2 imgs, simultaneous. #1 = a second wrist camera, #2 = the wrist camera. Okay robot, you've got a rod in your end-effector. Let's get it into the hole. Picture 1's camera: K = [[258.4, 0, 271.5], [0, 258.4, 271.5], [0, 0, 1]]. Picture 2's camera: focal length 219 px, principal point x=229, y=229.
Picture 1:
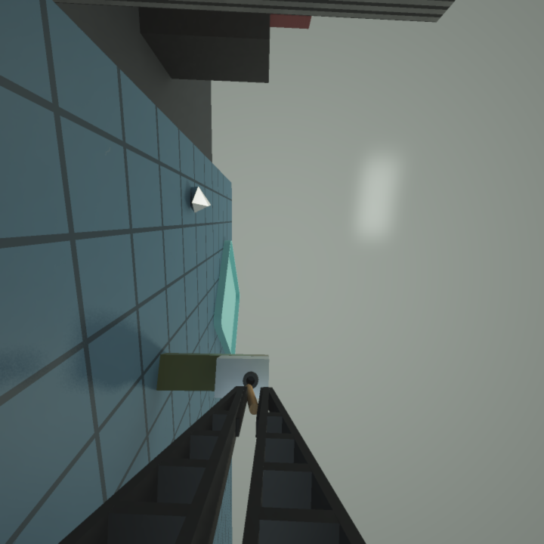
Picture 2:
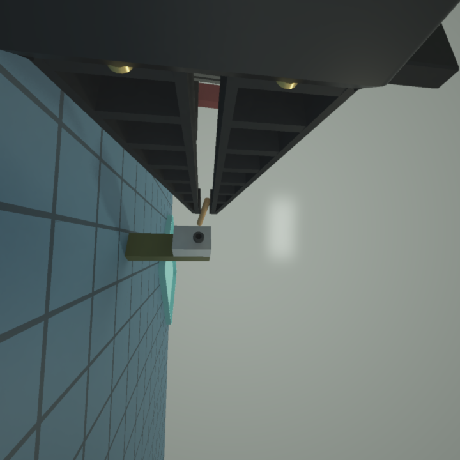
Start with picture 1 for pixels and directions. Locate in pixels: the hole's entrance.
x=250, y=380
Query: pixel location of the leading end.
x=248, y=388
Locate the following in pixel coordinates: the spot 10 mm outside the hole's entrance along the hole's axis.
x=249, y=383
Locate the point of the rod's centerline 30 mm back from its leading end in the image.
x=253, y=404
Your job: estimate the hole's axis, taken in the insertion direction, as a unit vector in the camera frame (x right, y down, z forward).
[-0.03, 0.21, 0.98]
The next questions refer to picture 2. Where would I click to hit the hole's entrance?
x=198, y=236
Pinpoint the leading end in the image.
x=199, y=223
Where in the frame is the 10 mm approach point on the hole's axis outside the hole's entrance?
x=198, y=231
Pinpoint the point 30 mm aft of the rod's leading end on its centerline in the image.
x=205, y=204
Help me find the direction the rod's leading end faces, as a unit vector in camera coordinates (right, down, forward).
[-0.28, 0.44, 0.85]
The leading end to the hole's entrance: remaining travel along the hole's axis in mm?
24.7 mm
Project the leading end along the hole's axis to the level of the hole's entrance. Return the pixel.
x=198, y=236
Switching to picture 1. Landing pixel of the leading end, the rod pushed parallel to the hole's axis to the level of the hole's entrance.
x=250, y=380
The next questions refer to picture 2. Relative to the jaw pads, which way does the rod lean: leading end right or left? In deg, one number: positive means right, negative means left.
-10.1
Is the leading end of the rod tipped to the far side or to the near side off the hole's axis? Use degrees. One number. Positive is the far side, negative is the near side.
1.4
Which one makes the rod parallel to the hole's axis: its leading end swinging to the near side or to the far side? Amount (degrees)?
Near side, 1.4°
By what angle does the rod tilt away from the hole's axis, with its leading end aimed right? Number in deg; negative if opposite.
-7.7
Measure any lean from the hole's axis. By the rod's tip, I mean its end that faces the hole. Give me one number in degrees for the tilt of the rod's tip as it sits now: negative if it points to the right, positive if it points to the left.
+7.7°
